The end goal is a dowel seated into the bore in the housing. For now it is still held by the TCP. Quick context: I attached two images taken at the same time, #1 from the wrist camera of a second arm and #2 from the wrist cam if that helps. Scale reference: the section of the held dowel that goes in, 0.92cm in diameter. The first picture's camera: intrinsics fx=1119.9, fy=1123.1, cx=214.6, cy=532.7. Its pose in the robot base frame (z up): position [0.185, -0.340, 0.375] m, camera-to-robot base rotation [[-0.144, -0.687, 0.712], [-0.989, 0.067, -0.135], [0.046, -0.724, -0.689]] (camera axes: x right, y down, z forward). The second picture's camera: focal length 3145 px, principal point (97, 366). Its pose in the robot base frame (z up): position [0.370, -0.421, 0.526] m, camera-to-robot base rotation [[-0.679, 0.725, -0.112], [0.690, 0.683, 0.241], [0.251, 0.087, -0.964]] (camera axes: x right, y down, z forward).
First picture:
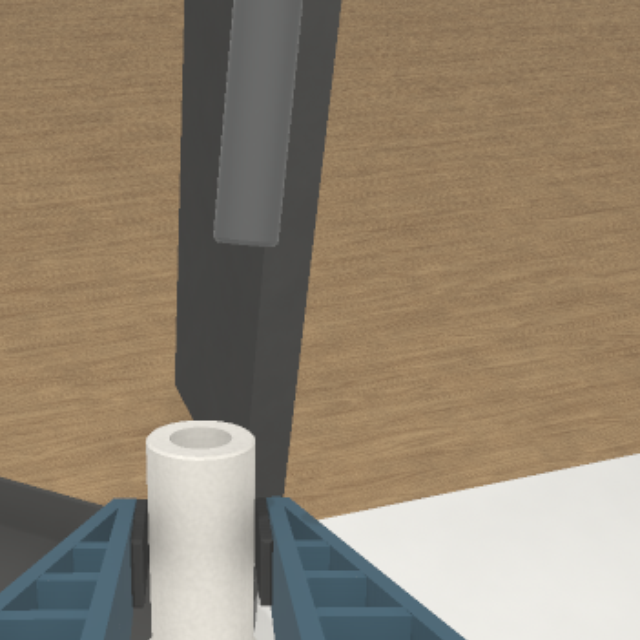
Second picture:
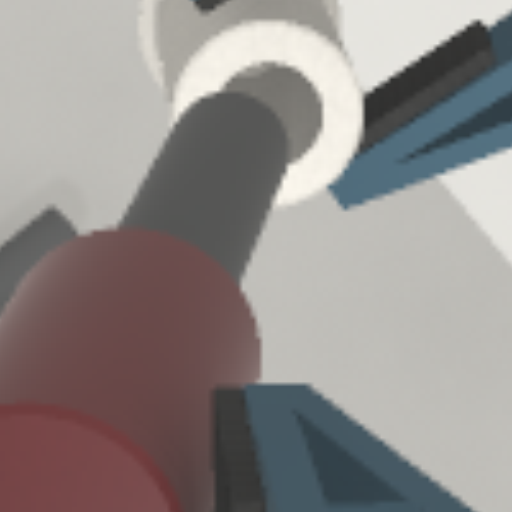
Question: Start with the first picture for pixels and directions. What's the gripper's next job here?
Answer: Tilt the dowel's back end 5° to the left and 10° toward the viewer, pivoting on its leading end. Move the dowel 6 mm to the left and 2 mm toward the viewer. Then guide it straight in.
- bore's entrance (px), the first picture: (200, 437)
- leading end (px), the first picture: (245, 244)
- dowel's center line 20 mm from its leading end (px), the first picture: (259, 92)
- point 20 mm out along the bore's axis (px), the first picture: (199, 304)
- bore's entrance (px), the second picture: (268, 116)
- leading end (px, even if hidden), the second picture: (230, 148)
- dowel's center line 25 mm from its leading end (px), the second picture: (184, 244)
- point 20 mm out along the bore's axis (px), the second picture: (287, 176)
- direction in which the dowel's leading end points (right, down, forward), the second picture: [0.17, -0.33, 0.93]
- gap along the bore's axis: 28 mm
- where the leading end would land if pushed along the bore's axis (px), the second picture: (209, 65)
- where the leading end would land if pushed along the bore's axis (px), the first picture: (243, 433)

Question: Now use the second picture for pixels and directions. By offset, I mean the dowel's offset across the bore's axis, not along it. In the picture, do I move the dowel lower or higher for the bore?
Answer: Move it lower in the picture.

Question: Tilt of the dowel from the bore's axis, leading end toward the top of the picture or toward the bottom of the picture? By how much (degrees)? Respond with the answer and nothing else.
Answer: 1° up
